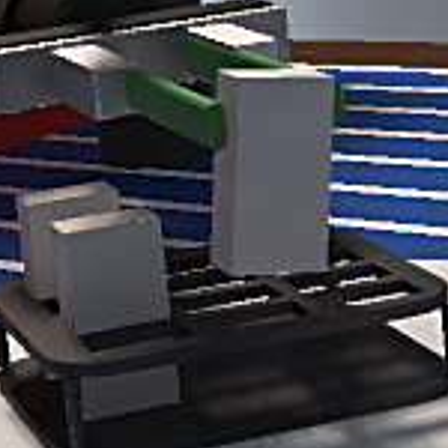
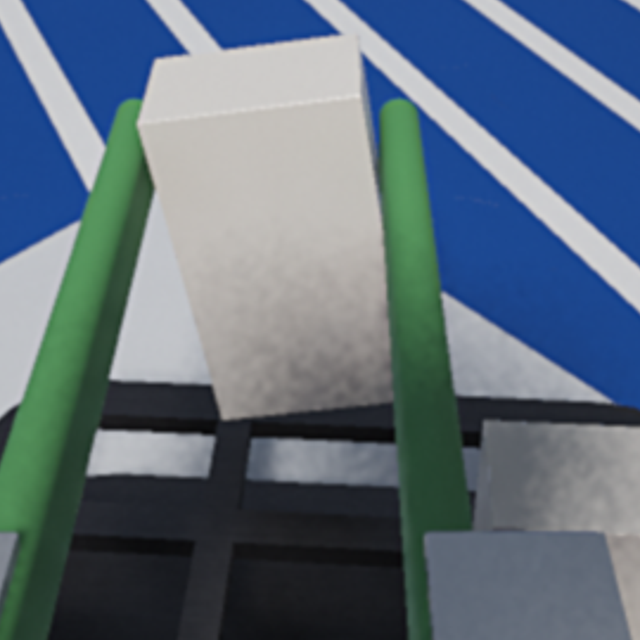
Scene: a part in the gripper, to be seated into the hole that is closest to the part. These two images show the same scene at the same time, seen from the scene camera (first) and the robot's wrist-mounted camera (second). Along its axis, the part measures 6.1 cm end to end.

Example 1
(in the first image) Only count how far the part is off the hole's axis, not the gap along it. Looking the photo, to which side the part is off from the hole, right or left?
Right

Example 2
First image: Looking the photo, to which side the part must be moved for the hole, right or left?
Left

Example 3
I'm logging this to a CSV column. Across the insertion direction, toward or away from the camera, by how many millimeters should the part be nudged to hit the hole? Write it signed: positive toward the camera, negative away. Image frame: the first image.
-5.6

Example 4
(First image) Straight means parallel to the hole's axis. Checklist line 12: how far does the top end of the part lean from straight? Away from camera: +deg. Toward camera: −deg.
2°

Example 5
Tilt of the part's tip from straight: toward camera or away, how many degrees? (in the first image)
Toward, 2°

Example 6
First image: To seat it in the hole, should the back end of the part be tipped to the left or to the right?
left
